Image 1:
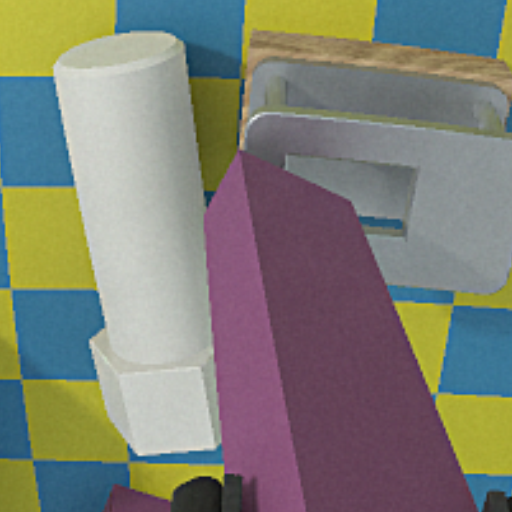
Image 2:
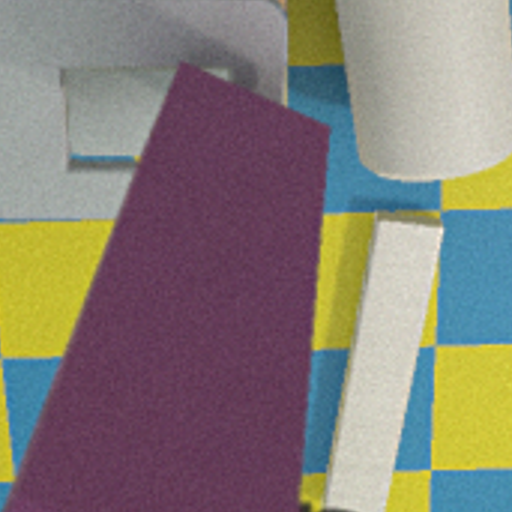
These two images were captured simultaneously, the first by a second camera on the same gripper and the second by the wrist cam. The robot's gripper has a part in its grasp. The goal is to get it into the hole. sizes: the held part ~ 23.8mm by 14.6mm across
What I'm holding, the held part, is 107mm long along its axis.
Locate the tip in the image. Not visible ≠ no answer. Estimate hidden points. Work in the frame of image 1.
[277, 206]
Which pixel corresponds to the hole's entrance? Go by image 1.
[347, 198]
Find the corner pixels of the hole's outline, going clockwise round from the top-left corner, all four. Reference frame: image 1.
[288, 156], [416, 169], [403, 238], [280, 227]
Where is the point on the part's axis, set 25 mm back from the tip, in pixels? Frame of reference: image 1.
[290, 262]
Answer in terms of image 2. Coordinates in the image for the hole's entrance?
[146, 120]
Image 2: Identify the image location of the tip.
[236, 134]
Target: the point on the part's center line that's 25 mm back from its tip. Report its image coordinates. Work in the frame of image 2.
[220, 204]
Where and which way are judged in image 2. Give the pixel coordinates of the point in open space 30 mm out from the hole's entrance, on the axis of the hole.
[135, 188]
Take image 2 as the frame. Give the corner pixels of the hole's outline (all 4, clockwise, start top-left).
[63, 70], [227, 71], [226, 169], [67, 168]
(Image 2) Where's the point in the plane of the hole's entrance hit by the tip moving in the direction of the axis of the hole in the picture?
[236, 121]
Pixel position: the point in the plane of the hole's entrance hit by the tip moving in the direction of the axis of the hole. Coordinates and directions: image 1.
[277, 192]
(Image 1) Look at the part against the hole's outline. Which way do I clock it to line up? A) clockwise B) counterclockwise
B
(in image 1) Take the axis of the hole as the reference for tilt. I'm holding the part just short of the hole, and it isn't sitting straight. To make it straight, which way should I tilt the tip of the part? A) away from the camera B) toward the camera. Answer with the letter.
B
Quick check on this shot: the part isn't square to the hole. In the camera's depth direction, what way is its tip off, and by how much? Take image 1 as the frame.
Away from the camera, 3°
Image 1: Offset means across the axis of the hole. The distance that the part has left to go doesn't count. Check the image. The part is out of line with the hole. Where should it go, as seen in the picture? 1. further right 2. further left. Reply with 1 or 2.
1
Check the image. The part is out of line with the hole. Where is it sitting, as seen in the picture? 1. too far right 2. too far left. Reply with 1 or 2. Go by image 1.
2
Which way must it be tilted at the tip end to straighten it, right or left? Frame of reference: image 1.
right
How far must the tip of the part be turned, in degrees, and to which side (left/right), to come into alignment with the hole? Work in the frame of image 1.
6 degrees, right
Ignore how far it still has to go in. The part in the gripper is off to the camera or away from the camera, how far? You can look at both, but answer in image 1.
To the camera, 2.0 mm.
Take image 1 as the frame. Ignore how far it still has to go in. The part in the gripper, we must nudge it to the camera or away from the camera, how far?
Away from the camera, 2.0 mm.
